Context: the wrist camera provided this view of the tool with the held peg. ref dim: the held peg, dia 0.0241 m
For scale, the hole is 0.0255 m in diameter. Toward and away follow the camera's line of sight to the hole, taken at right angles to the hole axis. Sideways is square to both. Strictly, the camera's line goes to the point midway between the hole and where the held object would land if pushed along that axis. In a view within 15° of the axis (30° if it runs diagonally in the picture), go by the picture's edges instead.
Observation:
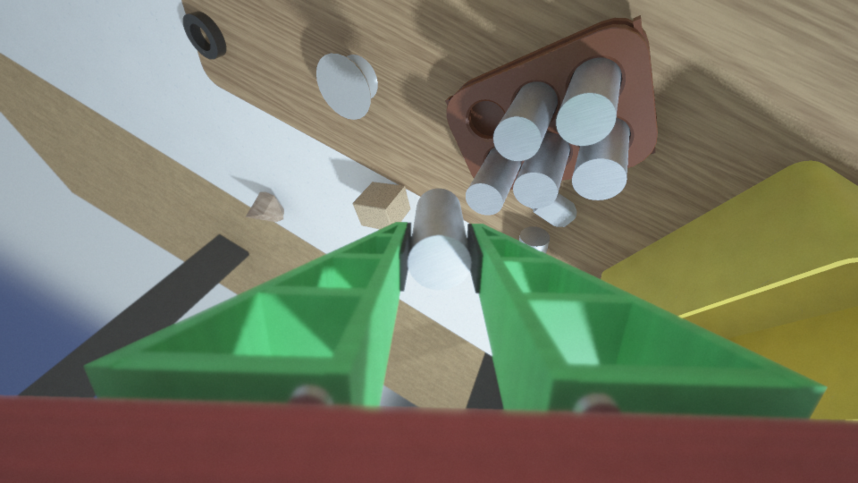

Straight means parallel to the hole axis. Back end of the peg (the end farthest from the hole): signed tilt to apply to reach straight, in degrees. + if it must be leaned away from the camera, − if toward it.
29°
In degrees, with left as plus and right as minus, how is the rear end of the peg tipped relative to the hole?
-11°
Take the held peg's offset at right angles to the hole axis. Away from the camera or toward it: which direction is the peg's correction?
Toward the camera.
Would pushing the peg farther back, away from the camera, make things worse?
Yes
